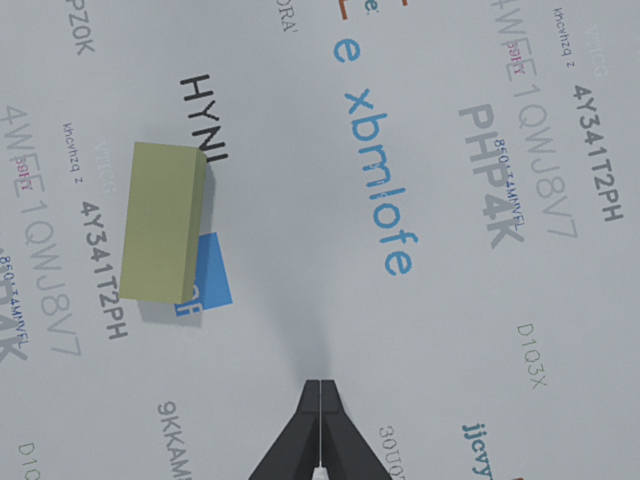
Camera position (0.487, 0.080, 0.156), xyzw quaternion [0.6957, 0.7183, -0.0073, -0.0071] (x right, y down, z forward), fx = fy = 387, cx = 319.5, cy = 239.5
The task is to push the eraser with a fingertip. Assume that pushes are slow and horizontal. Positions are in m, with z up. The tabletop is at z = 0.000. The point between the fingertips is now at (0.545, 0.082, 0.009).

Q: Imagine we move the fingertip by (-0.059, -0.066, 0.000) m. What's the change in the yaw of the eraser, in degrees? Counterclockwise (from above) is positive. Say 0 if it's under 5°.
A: -30
